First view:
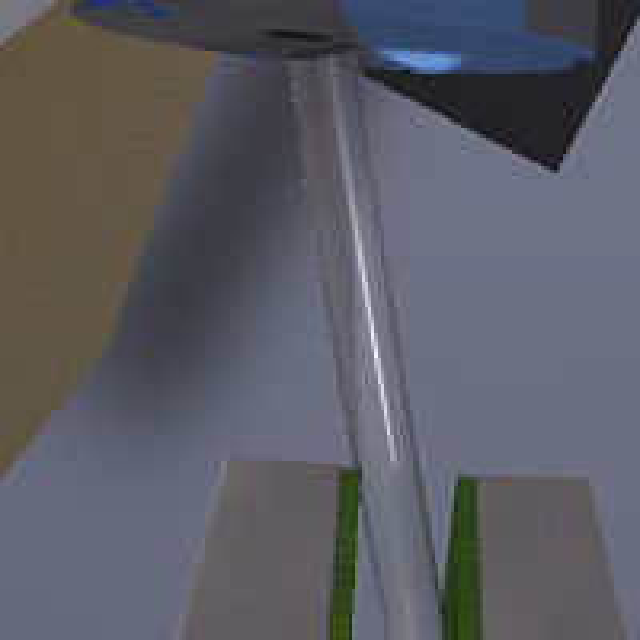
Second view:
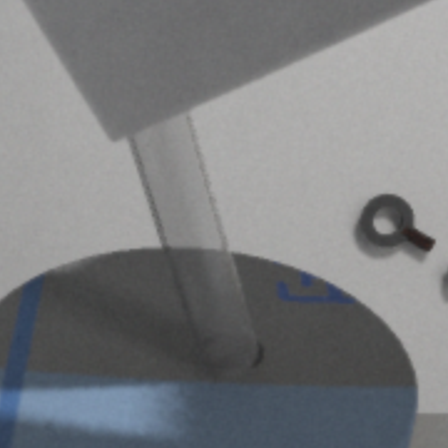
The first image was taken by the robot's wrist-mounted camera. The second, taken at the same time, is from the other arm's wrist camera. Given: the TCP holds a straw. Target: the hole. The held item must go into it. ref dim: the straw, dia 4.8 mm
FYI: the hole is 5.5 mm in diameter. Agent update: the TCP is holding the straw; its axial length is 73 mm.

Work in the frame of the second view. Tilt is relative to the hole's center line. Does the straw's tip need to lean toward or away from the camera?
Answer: It needs to lean toward the camera.
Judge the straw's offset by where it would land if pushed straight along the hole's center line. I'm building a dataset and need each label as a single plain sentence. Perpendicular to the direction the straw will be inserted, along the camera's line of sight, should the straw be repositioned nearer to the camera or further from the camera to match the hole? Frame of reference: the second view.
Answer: It should be repositioned further from the camera.
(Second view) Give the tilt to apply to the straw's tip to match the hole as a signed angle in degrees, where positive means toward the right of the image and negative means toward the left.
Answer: -14.9°
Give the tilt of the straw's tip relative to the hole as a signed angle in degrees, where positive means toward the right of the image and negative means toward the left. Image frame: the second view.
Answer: +14.9°
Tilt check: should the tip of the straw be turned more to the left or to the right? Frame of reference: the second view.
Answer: left
